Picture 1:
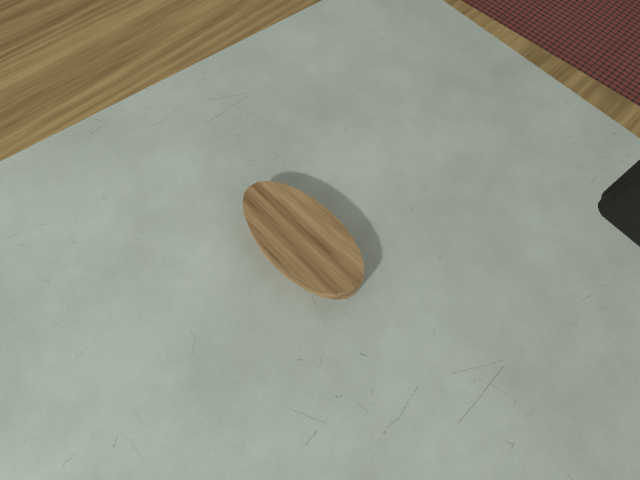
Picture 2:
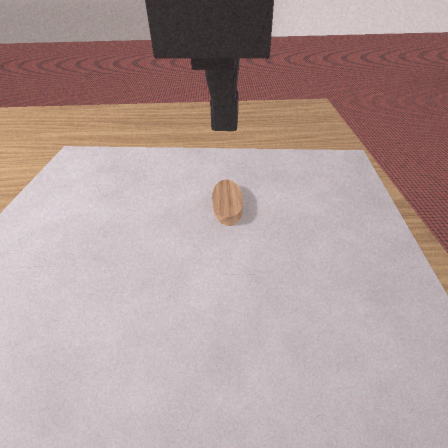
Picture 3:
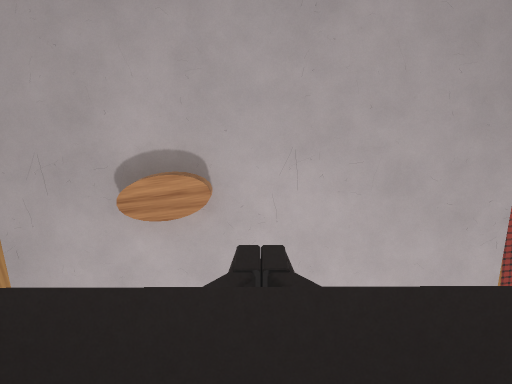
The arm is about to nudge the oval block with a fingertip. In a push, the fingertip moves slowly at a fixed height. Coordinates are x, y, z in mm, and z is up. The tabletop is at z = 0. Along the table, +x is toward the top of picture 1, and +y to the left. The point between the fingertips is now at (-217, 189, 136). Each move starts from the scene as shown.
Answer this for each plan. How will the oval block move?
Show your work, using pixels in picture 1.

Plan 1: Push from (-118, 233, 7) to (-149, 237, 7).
Center of mass: (301, 238)
Path: (313, 165) to (305, 215)
The line of the push goes through the center of mass.
That leaves almost no lever to turn it.
Answer: It slides along with almost no turn.

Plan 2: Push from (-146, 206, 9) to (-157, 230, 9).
Center of mass: (301, 238)
Path: (364, 209) to (319, 228)
Looking along the push, its line passes 1 mm right of the center of mass.
That leaves almost no lever to turn it.
Answer: It slides along with almost no turn.

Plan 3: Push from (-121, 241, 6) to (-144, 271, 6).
Center of mass: (301, 238)
Path: (298, 171) to (238, 207)
Looking along the push, its line passes 34 mm right of the center of mass.
Pushing on the right turns it counterclockwise.
Answer: It slides, and turns counterclockwise by about 40° (seen from above).

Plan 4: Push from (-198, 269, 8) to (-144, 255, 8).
Center of mass: (301, 238)
Path: (231, 310) to (269, 205)
Looking along the push, its line passes 21 mm left of the center of mass.
Pushing on the left turns it clockwise.
Answer: It slides, and turns clockwise by about 40° (seen from above).

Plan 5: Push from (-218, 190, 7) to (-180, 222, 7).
Center of mass: (301, 238)
Path: (410, 356) to (335, 275)
The line of the push goes through the center of mass.
That leaves almost no lever to turn it.
Answer: It slides along with almost no turn.

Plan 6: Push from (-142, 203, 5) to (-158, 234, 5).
Center of mass: (301, 238)
Path: (369, 206) to (310, 233)
Looking along the push, its line passes 1 mm right of the center of mass.
That leaves almost no lever to turn it.
Answer: It slides along with almost no turn.
